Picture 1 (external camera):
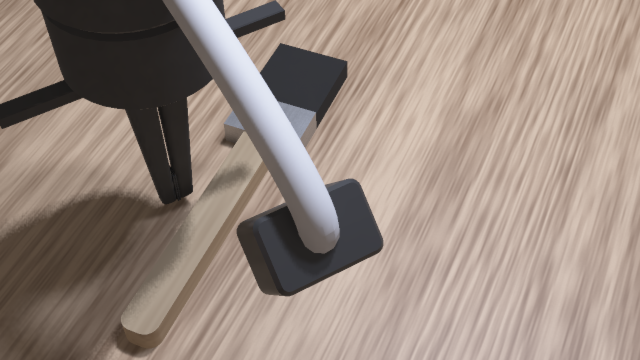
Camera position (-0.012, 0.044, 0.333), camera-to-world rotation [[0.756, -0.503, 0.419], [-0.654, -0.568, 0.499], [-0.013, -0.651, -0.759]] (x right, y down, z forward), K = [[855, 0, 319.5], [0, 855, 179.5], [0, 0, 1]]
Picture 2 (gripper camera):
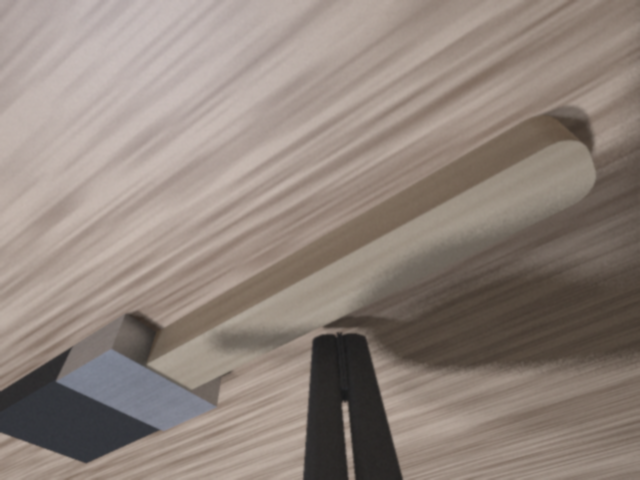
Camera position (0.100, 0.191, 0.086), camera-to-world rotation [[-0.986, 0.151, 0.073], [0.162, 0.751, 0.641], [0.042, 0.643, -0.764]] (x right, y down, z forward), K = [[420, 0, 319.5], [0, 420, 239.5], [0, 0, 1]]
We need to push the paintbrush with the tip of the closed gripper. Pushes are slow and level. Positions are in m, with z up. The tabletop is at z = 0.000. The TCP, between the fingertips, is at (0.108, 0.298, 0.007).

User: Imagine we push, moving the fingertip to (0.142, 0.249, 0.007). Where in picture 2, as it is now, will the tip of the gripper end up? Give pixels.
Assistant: (172, 234)

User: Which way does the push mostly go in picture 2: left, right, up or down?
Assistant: left

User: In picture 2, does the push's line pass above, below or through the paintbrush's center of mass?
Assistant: Above it

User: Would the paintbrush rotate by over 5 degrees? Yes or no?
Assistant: Yes
